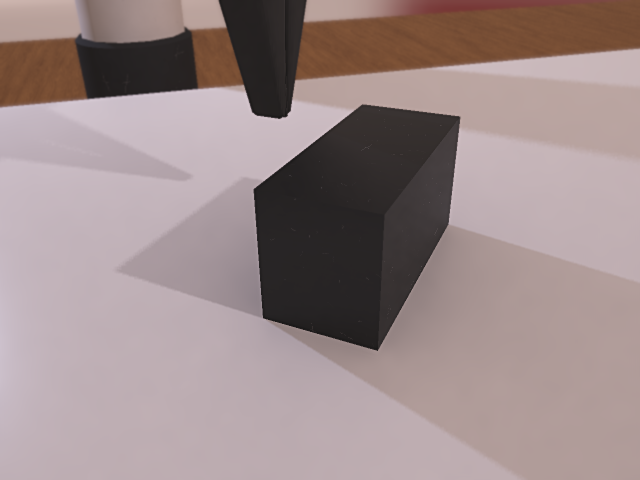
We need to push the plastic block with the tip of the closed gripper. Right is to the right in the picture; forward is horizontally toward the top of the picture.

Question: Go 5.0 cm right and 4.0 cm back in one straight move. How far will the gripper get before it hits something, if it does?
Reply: About 2.8 cm
